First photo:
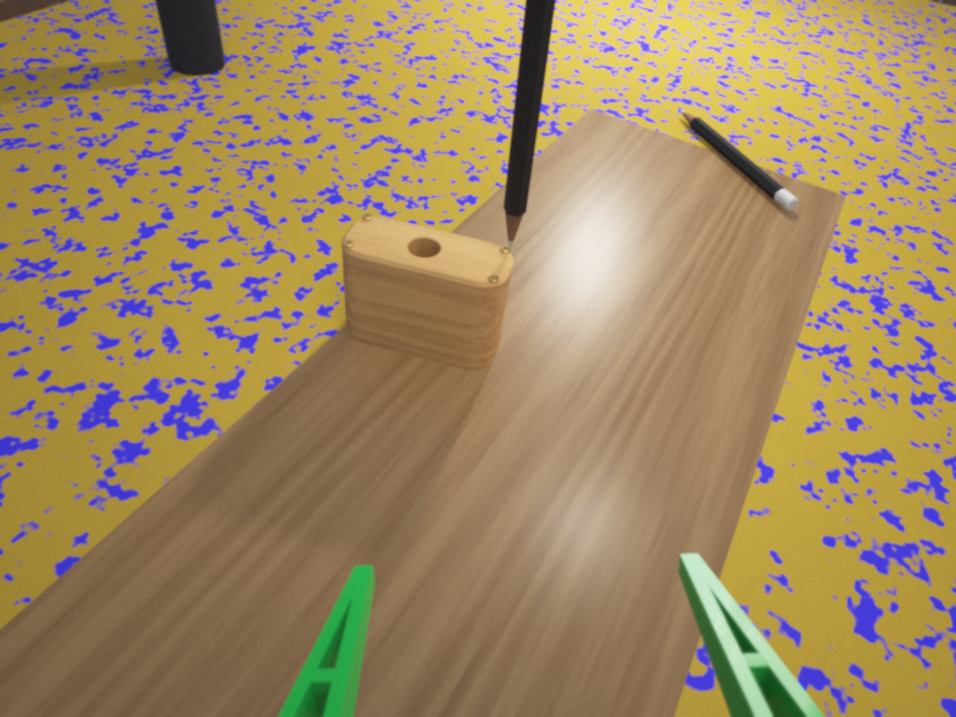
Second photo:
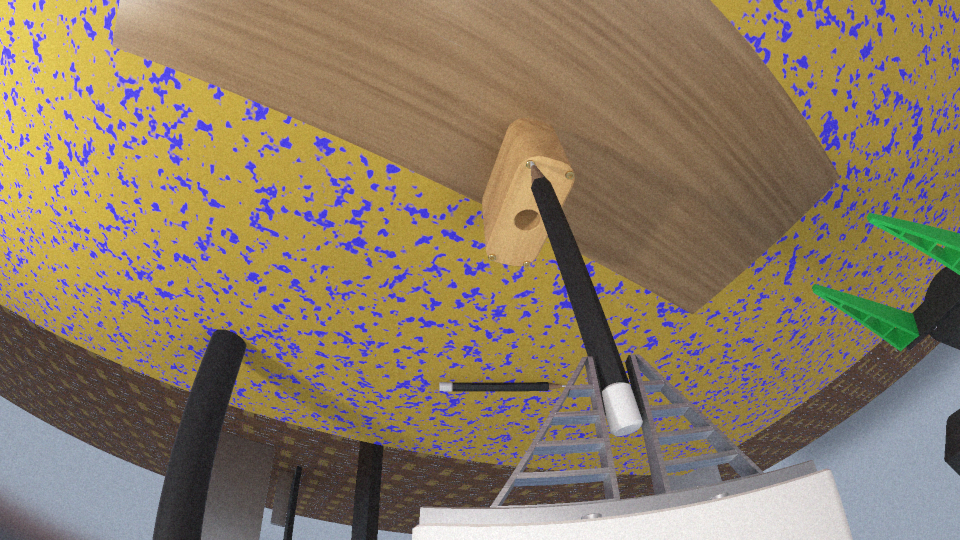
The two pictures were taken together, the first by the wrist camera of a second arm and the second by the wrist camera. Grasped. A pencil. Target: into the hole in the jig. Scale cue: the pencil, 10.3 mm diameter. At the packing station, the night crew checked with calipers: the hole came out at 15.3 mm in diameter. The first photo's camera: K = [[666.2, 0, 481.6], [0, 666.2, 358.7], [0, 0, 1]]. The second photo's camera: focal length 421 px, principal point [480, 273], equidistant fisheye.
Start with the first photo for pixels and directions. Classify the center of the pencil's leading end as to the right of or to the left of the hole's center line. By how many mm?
right, 40 mm

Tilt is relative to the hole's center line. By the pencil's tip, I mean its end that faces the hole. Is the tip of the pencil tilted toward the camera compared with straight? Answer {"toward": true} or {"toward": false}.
{"toward": false}

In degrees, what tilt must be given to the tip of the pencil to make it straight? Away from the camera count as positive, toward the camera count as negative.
-4°

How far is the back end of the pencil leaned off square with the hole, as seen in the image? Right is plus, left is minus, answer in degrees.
-2°

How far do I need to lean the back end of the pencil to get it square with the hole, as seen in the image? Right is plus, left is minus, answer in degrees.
2°

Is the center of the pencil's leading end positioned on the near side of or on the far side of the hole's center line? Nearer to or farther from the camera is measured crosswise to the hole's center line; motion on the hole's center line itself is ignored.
far side

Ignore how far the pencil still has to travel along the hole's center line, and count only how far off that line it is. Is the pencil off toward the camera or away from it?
away

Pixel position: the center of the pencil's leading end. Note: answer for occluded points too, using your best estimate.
[510, 248]

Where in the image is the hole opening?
[423, 246]

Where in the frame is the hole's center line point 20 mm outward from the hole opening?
[425, 209]

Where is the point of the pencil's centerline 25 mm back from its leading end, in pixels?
[515, 204]

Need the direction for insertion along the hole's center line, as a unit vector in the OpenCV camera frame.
[-0.10, 0.70, 0.71]

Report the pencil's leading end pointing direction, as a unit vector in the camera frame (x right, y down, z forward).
[-0.06, 0.64, 0.76]

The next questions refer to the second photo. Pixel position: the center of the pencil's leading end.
[531, 162]

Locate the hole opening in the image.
[527, 220]

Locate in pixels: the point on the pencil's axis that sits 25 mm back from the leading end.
[542, 188]

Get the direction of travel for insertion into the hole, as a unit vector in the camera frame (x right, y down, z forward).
[-0.04, -0.69, 0.72]

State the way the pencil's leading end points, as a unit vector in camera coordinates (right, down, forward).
[-0.12, -0.72, 0.69]

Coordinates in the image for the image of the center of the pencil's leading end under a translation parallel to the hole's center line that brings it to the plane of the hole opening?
[530, 160]

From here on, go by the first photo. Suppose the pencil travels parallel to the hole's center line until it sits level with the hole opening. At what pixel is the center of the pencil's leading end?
[509, 251]

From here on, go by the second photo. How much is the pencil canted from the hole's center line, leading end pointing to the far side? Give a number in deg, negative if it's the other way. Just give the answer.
-4
